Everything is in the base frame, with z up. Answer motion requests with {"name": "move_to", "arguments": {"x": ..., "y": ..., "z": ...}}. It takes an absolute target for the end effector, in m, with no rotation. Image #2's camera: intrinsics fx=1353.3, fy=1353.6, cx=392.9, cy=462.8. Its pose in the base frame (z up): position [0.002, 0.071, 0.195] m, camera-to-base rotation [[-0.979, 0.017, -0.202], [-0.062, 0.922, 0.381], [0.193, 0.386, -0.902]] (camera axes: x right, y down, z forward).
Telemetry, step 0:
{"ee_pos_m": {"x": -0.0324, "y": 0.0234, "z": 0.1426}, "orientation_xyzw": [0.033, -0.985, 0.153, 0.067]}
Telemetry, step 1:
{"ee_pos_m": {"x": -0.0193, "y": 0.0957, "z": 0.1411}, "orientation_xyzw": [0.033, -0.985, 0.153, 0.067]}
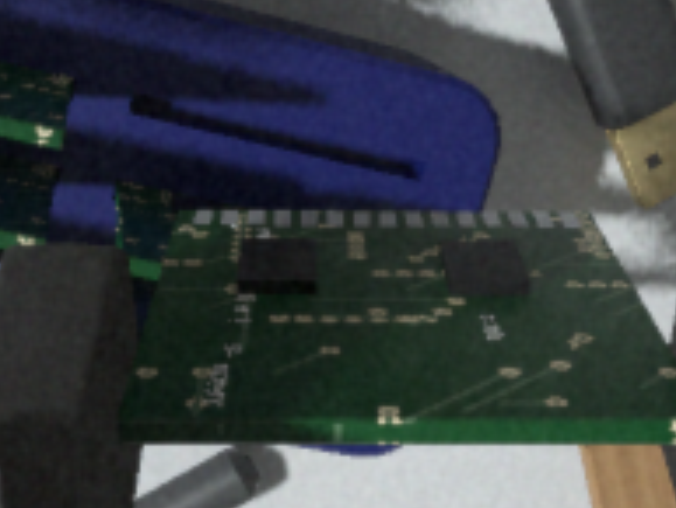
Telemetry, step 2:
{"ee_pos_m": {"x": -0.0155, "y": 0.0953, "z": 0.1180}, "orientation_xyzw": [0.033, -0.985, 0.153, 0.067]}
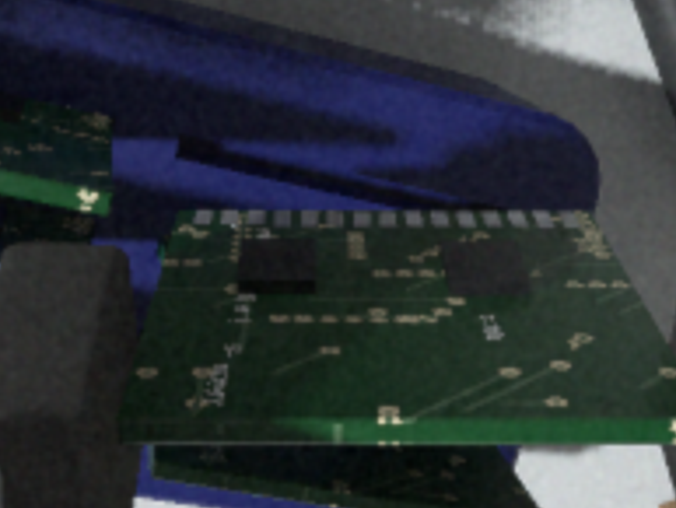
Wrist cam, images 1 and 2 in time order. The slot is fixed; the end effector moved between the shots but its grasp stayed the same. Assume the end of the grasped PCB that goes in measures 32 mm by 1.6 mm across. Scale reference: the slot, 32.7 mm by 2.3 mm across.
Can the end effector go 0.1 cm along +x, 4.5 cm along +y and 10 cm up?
{"name": "move_to", "arguments": {"x": -0.0145, "y": 0.1403, "z": 0.2180}}
